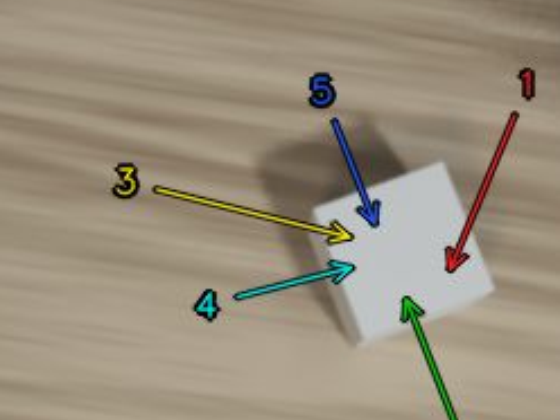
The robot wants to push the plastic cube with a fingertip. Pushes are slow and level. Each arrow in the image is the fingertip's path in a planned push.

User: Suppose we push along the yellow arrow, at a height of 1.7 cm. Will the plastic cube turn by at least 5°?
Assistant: Yes
